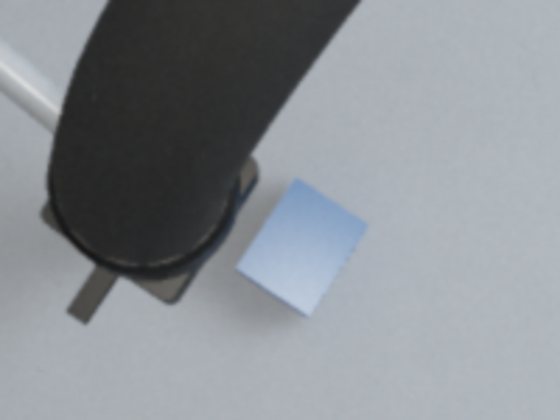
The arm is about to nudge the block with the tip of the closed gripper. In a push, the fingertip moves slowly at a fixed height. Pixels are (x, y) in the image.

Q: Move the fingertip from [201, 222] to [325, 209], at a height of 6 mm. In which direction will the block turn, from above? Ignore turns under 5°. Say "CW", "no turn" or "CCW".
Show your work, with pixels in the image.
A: In the image, it goes mostly right.
The center of mass is at [302, 248].
The push's line passes above the center of mass.
Pushing right, above the center of mass, turns it clockwise.
Answer: CW
